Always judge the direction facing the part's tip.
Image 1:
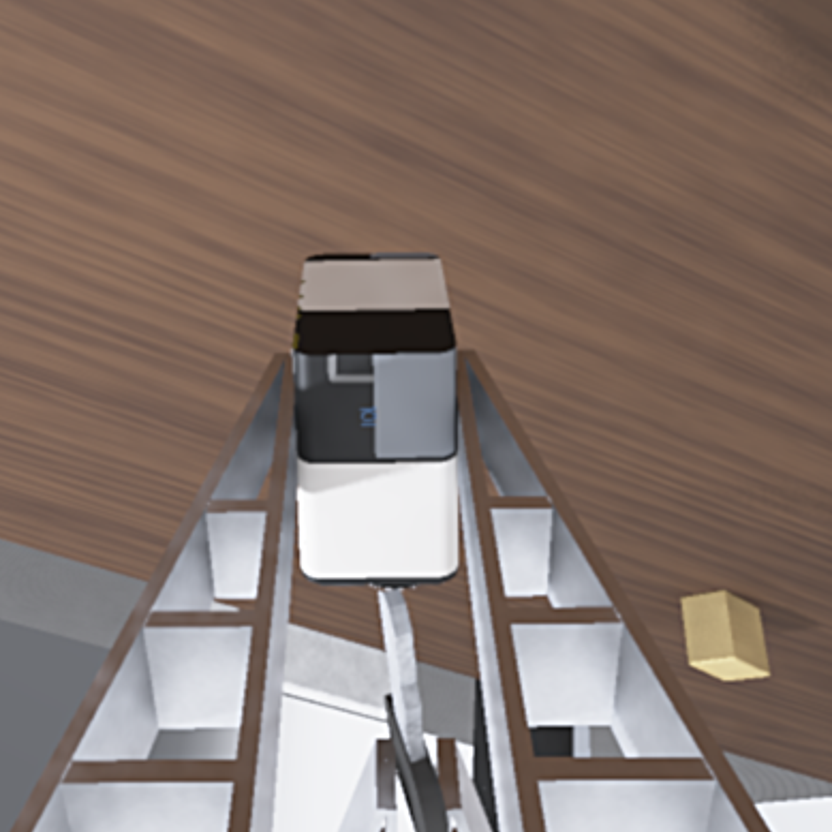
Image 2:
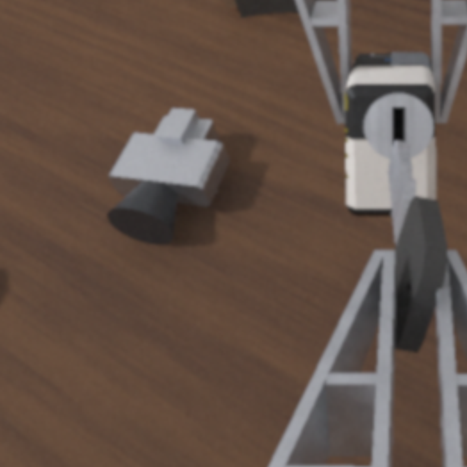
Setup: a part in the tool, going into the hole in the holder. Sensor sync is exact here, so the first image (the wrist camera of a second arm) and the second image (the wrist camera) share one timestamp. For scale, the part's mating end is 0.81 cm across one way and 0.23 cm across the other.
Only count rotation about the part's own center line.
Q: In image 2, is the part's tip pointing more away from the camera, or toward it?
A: away

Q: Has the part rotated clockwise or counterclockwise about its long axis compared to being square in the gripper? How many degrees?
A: 16.1° counterclockwise

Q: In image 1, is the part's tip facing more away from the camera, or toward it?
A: toward
